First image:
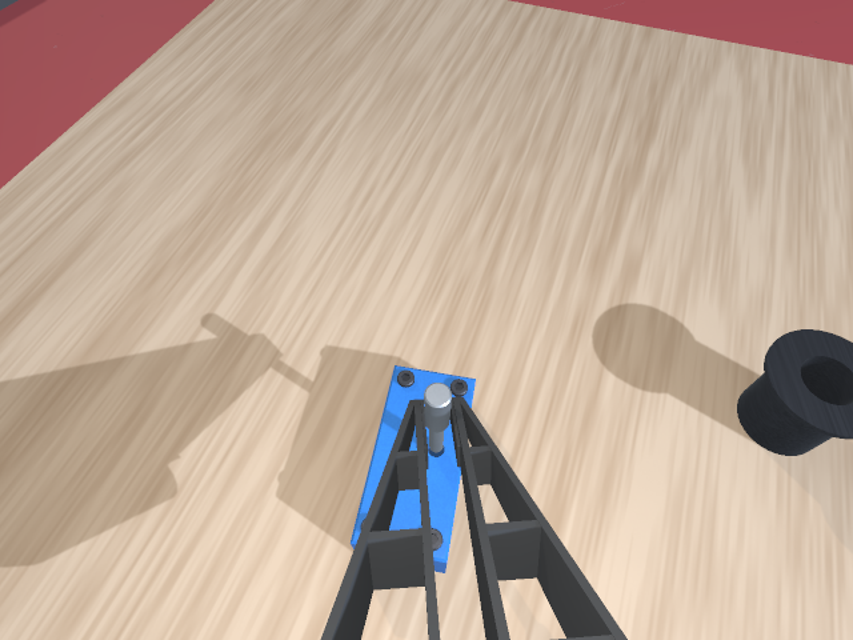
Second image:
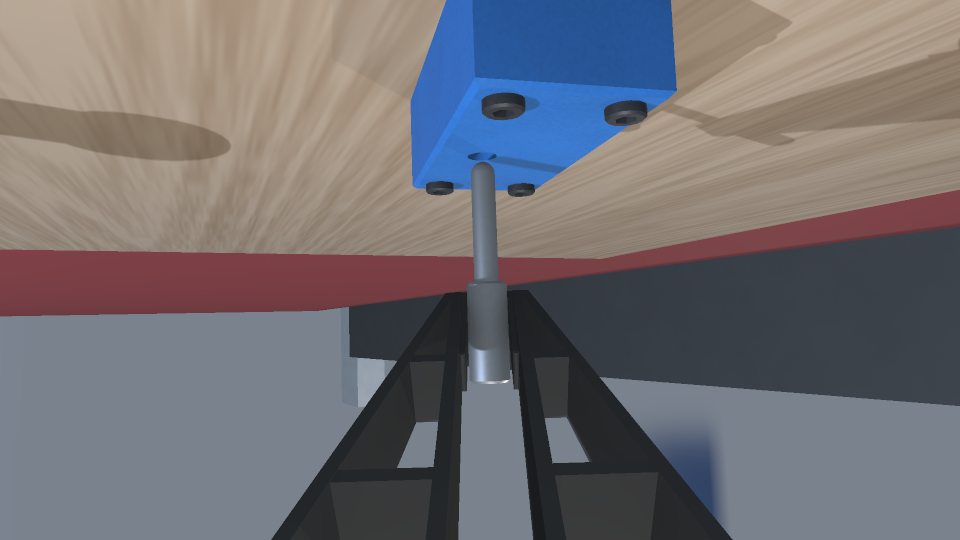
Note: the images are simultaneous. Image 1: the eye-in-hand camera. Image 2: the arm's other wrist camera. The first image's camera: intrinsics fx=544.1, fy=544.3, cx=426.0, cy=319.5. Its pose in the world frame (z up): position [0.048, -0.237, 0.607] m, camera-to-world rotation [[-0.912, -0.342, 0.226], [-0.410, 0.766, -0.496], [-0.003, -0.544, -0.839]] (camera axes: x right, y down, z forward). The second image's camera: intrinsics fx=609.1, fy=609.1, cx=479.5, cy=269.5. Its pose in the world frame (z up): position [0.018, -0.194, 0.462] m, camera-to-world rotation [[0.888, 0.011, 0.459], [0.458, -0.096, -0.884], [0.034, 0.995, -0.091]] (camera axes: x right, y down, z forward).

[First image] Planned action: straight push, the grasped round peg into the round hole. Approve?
Yes. It's lined up and straight, so push it straight in.
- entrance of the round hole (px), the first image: (436, 449)
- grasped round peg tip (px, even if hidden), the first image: (436, 447)
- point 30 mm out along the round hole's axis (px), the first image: (437, 413)
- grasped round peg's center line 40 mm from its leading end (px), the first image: (437, 397)
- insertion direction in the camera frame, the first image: [0.00, 0.54, 0.84]
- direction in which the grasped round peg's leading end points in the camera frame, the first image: [0.00, 0.54, 0.84]
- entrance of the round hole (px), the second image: (482, 156)
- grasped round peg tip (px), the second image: (482, 162)
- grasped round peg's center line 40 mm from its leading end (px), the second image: (489, 372)
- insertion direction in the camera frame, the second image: [-0.03, -1.00, 0.09]
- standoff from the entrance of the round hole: 1.1 mm
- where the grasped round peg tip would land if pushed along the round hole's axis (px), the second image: (482, 156)
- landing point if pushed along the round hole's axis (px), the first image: (436, 449)
